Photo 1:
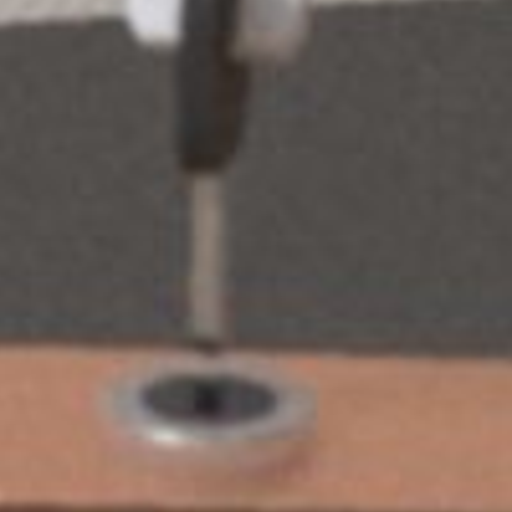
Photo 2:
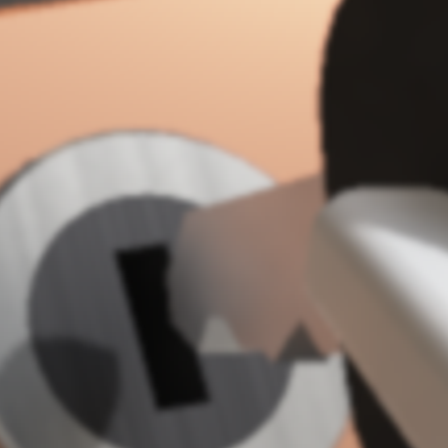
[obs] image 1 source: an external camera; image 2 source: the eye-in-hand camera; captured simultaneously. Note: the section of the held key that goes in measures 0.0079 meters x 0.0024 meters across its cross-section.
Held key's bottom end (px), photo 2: (193, 297)
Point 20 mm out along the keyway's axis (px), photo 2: (319, 267)
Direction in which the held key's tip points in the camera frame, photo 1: [-0.05, 0.92, 0.39]

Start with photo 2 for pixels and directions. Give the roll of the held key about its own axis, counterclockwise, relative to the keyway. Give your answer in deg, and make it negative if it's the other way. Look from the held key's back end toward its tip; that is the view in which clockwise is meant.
-9

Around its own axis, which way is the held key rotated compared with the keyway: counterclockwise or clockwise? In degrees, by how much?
9° clockwise
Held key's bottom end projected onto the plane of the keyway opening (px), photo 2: (157, 312)
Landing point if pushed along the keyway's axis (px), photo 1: (209, 402)

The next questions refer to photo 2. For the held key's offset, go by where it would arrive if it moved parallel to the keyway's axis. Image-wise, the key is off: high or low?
High

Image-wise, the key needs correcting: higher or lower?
Lower
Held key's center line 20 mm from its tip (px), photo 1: (214, 155)
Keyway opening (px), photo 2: (161, 326)
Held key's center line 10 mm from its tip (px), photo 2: (277, 279)
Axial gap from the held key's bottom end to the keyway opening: 5.2 mm
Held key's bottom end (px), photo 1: (210, 353)
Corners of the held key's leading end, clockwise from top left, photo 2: (167, 274), (215, 274), (220, 321), (172, 321)

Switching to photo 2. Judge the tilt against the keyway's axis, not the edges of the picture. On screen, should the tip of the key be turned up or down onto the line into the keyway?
down

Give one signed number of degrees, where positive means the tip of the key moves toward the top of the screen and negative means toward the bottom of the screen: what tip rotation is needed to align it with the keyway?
-3
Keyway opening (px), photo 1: (209, 399)

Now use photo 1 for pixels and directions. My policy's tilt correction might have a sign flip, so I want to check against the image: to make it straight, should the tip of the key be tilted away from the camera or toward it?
The tip should be tilted away from the camera.

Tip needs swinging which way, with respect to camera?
Away from the camera.
